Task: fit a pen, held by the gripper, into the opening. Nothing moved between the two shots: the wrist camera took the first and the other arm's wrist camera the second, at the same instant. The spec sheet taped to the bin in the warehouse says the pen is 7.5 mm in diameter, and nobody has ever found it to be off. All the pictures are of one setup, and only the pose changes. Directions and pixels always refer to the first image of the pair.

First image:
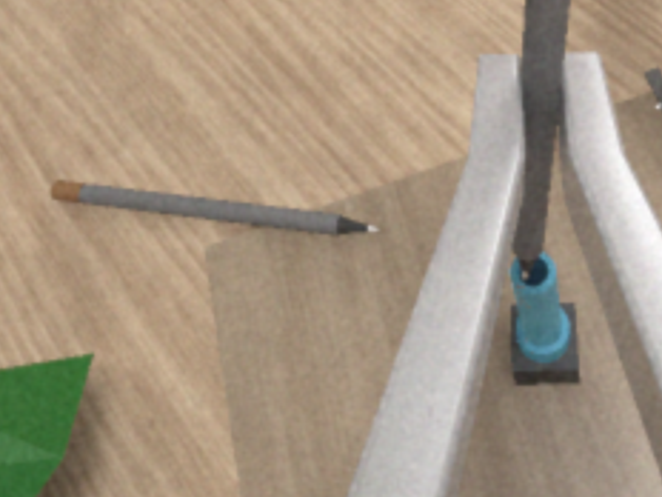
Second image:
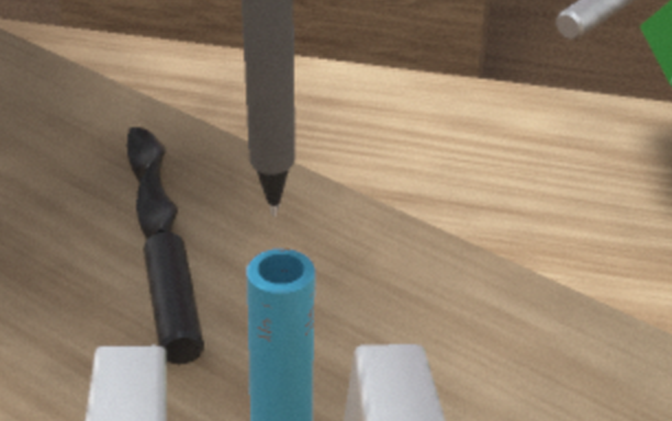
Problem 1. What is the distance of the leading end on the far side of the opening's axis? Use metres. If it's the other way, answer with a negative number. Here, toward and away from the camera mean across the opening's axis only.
-0.0041
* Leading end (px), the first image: [524, 276]
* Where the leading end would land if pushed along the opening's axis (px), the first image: [527, 288]

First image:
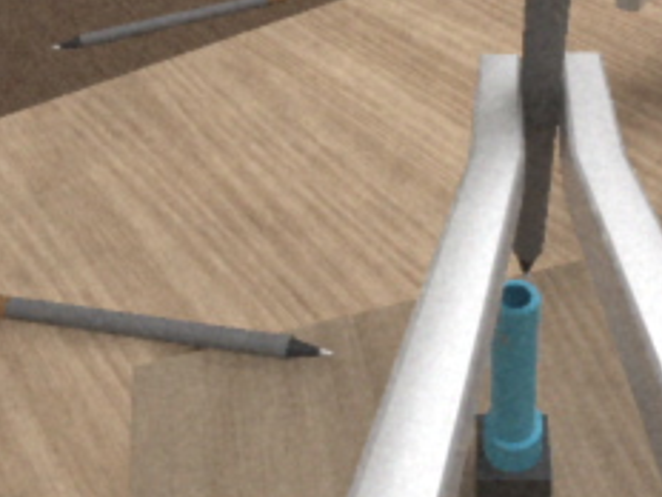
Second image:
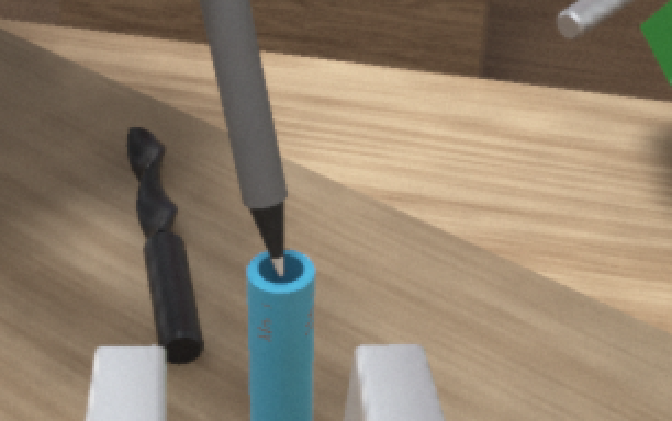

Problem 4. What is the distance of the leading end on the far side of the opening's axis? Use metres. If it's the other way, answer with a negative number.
0.0039
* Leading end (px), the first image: [524, 276]
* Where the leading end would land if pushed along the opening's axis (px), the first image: [524, 284]

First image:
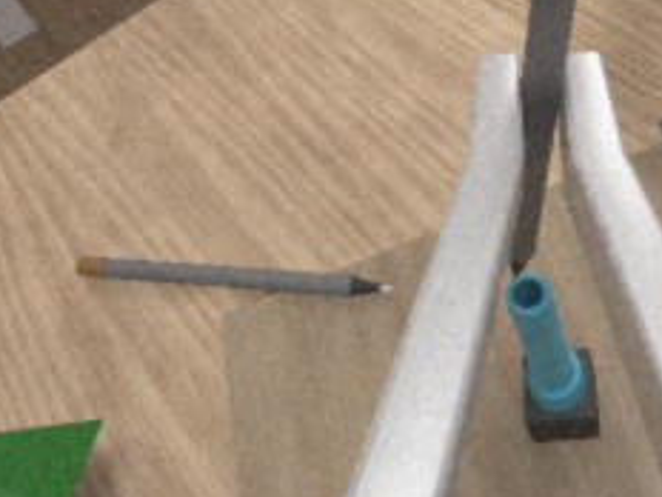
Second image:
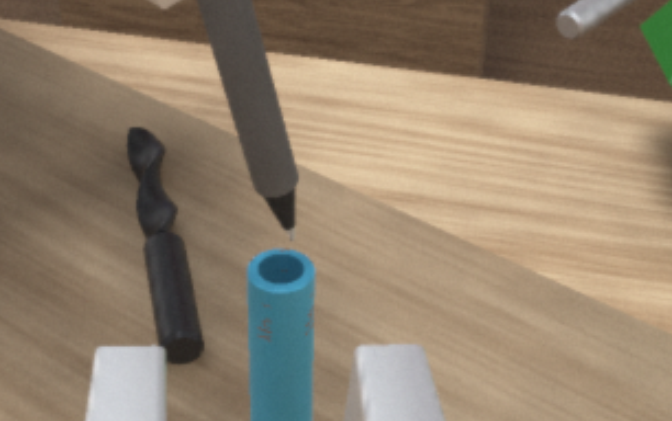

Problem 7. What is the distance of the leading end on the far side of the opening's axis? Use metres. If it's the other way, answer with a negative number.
0.0012
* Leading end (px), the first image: [515, 279]
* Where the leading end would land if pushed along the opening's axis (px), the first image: [519, 291]
